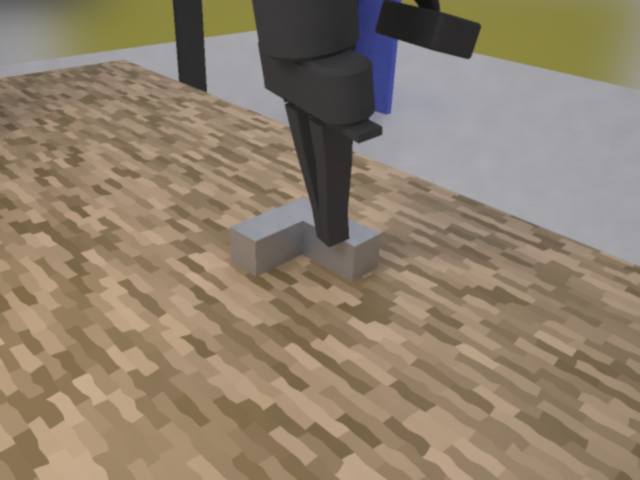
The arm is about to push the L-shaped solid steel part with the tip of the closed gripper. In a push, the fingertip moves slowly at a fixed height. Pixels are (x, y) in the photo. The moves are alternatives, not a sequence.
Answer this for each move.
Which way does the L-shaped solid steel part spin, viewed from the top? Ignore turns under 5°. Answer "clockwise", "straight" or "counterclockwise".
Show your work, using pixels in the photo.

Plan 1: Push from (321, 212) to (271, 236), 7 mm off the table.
Center of mass: (304, 238)
Looking along the push, its line passes 32 mm right of the center of mass.
Pushing on the right turns it counterclockwise.
Answer: counterclockwise

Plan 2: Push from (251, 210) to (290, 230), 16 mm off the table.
Center of mass: (304, 238)
The line of the push goes through the center of mass.
That leaves almost no lever to turn it.
Answer: straight

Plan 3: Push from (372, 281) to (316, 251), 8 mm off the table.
Center of mass: (304, 238)
Looking along the push, its line passes 1 mm right of the center of mass.
That leaves almost no lever to turn it.
Answer: straight

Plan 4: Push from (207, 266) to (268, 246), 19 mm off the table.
Center of mass: (304, 238)
Looking along the push, its line passes 1 mm right of the center of mass.
That leaves almost no lever to turn it.
Answer: straight
